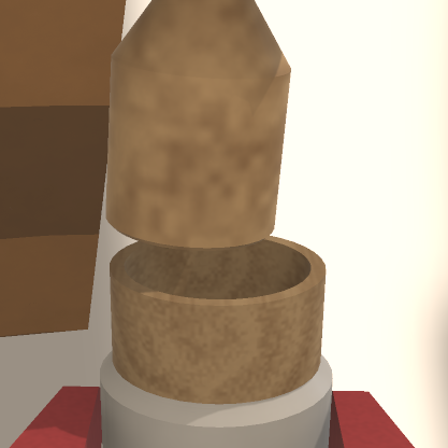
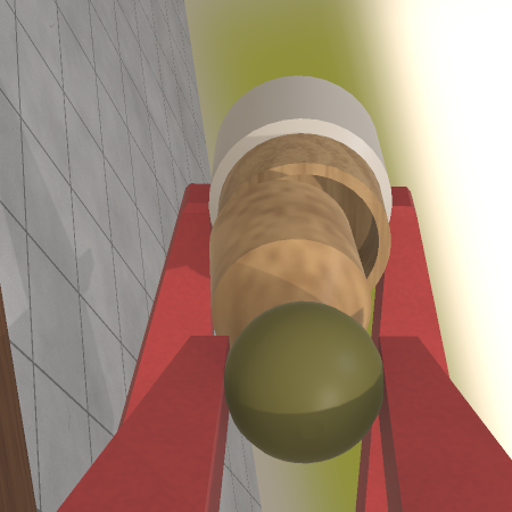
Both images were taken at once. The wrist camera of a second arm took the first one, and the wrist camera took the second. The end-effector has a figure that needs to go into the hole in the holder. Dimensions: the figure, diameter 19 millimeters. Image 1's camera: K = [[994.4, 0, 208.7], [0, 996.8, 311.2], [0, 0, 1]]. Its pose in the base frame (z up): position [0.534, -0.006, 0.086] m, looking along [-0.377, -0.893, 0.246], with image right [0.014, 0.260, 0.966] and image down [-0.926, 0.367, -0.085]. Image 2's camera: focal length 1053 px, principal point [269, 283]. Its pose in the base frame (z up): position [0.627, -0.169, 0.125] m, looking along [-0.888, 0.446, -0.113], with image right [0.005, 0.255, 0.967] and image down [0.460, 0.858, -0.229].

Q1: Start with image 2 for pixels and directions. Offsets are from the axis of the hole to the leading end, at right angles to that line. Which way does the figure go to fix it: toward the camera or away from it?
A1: Away from the camera, 2.3 mm.

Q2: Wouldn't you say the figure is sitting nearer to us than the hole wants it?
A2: Yes

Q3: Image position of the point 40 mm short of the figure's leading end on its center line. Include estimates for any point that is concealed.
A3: [310, 422]

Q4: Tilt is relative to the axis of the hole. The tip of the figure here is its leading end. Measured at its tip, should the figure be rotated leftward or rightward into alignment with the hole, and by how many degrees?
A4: Rightward, 4°

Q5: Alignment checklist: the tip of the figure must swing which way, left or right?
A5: right

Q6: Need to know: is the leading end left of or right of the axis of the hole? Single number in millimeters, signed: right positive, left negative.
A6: -3.0

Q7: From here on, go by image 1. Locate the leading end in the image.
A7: [190, 223]

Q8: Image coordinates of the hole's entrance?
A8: [217, 264]

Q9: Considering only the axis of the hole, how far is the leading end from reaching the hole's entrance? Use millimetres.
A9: 4.1 mm

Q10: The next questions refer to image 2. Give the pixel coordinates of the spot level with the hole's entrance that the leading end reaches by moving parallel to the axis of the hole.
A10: [280, 231]

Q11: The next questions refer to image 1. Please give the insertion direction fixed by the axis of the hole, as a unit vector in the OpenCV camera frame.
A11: [-0.01, 0.92, 0.39]

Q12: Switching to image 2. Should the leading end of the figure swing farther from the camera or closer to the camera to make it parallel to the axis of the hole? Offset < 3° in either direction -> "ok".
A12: ok

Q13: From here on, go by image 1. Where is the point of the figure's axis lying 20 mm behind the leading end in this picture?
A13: [202, 40]

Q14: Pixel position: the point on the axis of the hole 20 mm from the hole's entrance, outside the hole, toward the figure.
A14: [220, 83]

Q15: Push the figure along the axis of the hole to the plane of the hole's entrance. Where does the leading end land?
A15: [189, 257]

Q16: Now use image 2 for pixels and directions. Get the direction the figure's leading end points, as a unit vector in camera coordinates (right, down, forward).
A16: [-0.07, -0.48, 0.88]

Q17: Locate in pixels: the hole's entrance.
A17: [302, 245]

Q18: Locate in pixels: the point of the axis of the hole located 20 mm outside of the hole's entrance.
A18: [307, 318]

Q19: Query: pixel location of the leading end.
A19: [280, 244]
